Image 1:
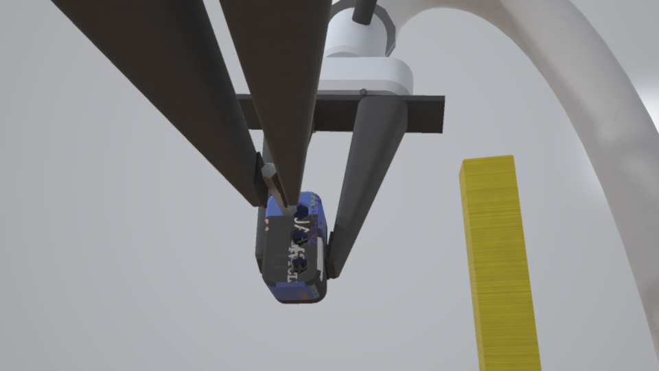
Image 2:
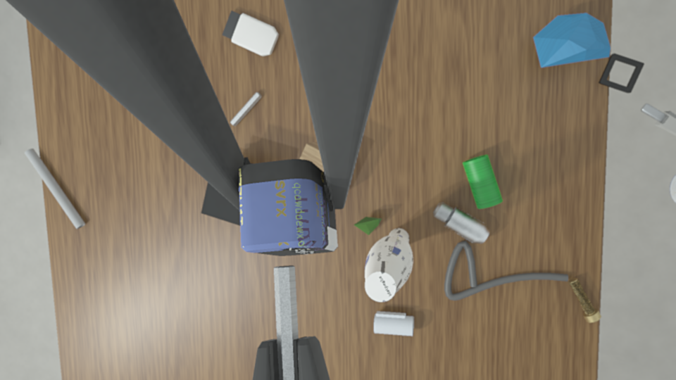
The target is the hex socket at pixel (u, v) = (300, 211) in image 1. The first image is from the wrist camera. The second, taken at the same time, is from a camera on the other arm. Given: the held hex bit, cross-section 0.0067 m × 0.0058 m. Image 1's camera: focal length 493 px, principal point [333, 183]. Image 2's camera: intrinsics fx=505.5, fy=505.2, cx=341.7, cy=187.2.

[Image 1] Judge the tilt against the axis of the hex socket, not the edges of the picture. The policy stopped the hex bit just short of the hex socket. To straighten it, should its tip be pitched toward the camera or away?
Its tip should be pitched toward the camera.
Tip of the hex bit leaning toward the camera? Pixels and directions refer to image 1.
No
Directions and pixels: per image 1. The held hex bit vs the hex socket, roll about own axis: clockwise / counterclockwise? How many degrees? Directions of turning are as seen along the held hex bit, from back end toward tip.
Counterclockwise, 17 degrees
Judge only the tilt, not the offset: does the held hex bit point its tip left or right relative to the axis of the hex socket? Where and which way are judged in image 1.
Right
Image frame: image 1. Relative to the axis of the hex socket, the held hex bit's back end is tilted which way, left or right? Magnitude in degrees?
Left, 3 degrees
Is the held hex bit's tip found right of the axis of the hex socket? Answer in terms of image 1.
No
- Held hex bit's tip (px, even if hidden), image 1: [289, 210]
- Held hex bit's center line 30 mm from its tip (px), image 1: [273, 179]
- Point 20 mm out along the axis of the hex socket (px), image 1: [293, 188]
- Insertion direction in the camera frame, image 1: [0.08, 0.48, 0.87]
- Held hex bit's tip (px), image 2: [284, 266]
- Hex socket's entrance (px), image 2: [293, 248]
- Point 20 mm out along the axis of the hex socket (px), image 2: [296, 314]
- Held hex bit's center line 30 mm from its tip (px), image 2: [288, 363]
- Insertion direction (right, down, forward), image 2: [-0.07, -0.98, 0.19]
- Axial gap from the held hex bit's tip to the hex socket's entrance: 5.0 mm
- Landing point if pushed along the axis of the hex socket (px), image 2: [283, 250]
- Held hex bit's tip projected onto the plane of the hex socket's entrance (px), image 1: [291, 215]
